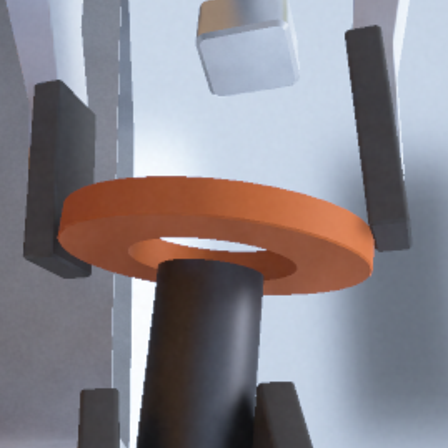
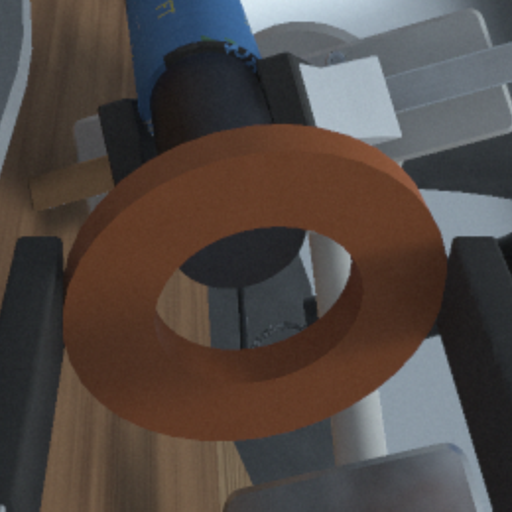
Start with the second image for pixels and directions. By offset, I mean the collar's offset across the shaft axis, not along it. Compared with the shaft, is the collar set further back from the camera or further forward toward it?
Further back
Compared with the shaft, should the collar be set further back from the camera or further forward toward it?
Further forward
